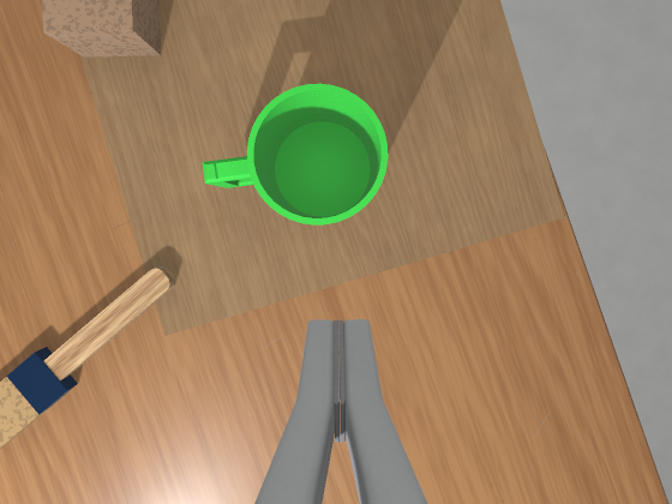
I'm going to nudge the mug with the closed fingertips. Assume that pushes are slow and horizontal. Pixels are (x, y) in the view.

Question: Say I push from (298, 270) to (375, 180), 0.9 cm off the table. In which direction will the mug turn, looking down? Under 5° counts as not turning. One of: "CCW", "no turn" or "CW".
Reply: CCW
